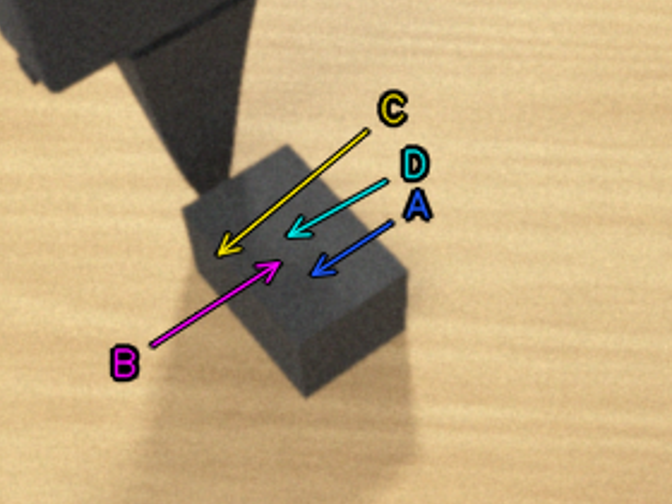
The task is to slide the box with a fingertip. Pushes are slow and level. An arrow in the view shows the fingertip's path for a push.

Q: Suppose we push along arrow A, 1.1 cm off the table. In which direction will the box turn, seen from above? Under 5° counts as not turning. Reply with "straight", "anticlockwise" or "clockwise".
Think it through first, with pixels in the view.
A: The push goes from (391, 223) to (313, 274).
In the view, it goes mostly left.
The center of mass is at (296, 270). Projected to the push's height, it's at (298, 285).
The push's line passes through the center of mass.
Pushing left, through the center of mass, slides it with almost no turn.
Answer: straight
